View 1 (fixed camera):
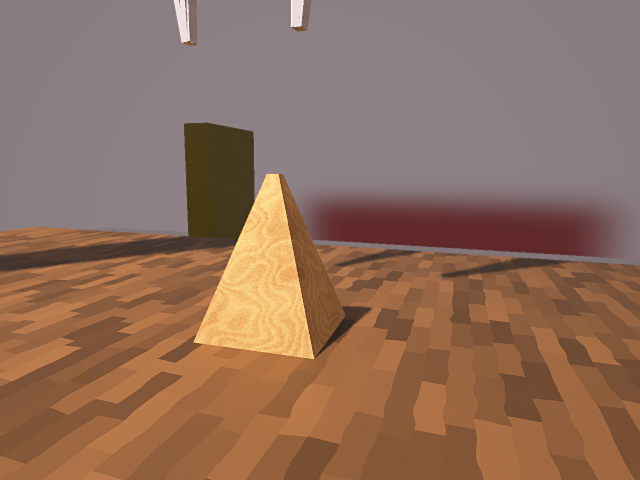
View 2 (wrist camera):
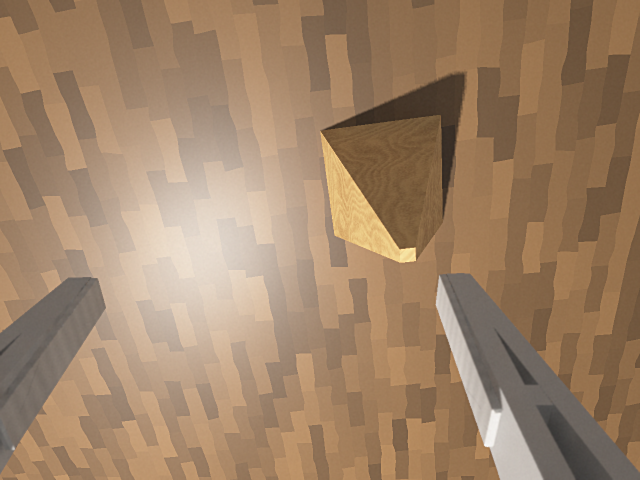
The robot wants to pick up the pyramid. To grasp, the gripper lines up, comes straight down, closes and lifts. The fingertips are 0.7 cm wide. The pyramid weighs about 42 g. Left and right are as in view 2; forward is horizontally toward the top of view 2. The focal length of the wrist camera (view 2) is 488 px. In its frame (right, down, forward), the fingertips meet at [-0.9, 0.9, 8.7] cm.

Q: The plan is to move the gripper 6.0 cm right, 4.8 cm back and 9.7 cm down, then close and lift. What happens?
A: A finger hits the pyramid on the way in.
